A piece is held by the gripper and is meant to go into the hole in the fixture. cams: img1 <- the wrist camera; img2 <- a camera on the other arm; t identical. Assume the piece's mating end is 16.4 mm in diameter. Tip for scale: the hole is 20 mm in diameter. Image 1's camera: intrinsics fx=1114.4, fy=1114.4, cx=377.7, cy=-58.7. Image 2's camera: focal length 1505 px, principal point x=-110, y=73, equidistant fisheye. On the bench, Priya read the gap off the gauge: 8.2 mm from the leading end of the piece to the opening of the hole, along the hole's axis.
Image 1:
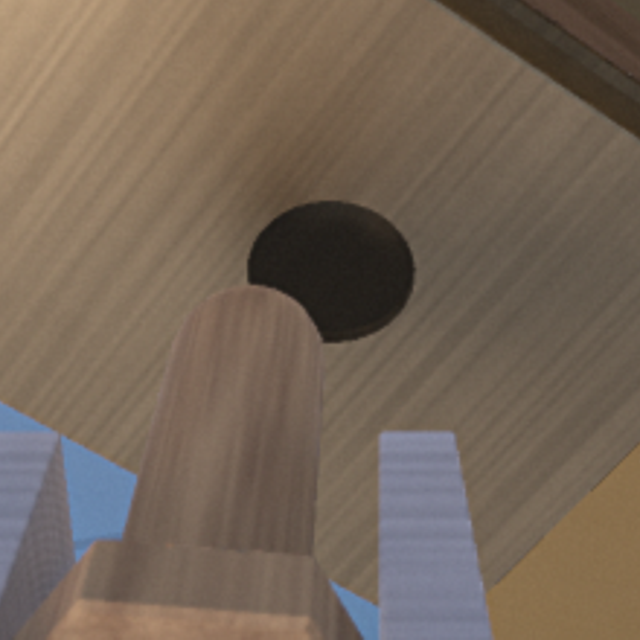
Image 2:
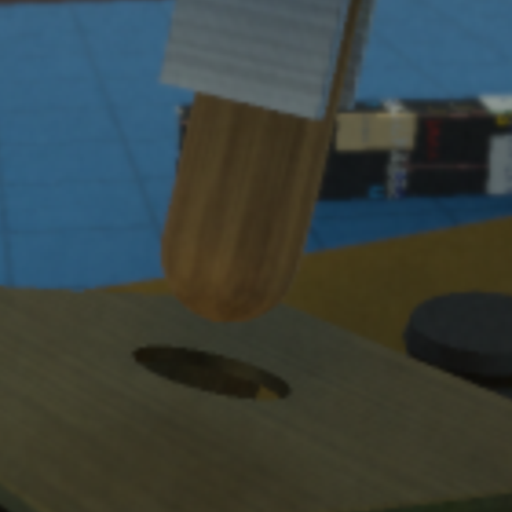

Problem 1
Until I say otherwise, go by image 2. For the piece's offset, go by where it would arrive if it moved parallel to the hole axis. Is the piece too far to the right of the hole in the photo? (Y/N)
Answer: N
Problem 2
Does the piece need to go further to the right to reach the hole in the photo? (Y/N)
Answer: Y
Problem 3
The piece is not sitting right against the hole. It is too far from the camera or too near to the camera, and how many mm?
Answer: Too near to the camera, by 8 mm.
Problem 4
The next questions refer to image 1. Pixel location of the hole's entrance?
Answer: x=331, y=273
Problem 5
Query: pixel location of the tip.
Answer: x=254, y=316
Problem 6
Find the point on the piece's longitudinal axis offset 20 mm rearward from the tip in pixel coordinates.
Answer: x=232, y=453
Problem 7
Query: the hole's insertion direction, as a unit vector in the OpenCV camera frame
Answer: [0.00, -0.33, 0.94]
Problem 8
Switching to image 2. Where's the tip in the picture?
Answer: x=214, y=318
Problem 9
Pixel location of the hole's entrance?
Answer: x=212, y=372
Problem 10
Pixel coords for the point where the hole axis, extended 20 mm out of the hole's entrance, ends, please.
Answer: x=251, y=213
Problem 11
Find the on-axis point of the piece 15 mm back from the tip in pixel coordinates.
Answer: x=245, y=192
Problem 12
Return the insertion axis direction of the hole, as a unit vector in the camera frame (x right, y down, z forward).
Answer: [-0.20, 0.98, 0.09]
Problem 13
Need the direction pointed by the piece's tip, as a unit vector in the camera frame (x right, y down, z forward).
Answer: [-0.20, 0.98, 0.09]
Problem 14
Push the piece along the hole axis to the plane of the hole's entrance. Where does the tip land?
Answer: x=197, y=385
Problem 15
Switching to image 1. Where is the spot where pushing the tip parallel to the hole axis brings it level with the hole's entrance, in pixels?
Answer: x=262, y=272
